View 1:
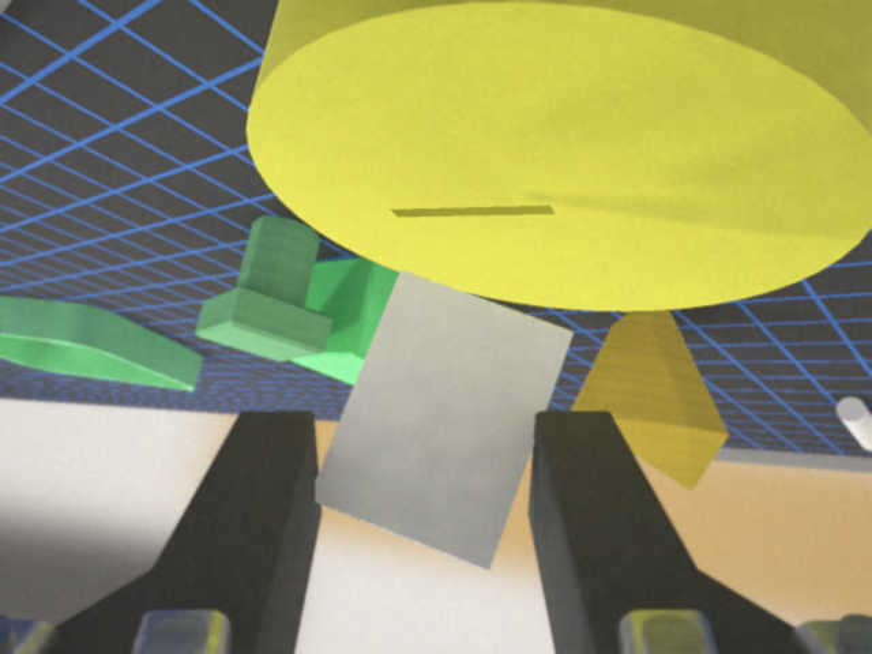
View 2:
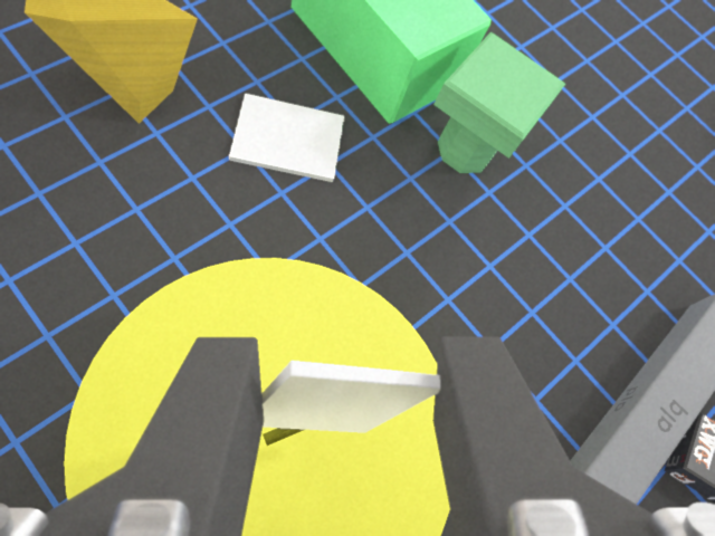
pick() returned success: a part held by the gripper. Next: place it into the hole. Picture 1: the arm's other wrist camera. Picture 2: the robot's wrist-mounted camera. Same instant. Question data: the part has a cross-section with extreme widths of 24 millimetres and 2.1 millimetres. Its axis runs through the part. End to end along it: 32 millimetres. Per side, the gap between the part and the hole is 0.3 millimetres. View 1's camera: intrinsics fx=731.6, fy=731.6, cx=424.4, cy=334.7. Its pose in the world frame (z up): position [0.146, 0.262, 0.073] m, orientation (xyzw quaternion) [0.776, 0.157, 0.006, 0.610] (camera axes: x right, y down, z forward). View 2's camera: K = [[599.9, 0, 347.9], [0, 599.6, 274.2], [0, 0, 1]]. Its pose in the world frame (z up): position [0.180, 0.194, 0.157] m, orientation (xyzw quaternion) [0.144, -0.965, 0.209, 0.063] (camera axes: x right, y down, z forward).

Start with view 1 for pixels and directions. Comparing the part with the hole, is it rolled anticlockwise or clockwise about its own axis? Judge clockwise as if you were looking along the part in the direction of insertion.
Clockwise
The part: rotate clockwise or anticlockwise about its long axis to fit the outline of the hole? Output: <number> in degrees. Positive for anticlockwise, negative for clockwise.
23.9
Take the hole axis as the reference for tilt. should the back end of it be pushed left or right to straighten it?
right
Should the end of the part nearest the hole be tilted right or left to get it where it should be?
left
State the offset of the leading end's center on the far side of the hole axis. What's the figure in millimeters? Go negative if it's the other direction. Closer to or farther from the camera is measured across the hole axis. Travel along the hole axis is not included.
-3.7
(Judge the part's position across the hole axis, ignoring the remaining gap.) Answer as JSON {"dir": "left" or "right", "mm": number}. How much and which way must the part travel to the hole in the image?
{"dir": "left", "mm": 4.4}
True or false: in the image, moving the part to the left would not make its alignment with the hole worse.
True
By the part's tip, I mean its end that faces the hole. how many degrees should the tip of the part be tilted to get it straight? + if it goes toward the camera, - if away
-3.9°
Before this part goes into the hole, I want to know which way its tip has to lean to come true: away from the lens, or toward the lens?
Away from the lens
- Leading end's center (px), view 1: (486, 301)
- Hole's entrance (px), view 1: (469, 211)
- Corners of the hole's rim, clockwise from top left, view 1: (389, 209), (550, 205), (555, 214), (397, 217)
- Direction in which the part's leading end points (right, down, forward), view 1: [0.36, -0.92, 0.18]
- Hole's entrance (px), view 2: (318, 417)
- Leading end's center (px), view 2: (305, 424)
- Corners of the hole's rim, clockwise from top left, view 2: (262, 434), (367, 389), (372, 401), (266, 446)
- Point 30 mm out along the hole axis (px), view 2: (343, 386)
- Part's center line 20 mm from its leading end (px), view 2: (342, 396)
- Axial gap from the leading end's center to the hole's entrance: 14.1 mm
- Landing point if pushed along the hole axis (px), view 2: (297, 434)
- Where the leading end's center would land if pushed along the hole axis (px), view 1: (502, 205)
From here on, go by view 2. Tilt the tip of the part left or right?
Right
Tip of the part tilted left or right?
Left
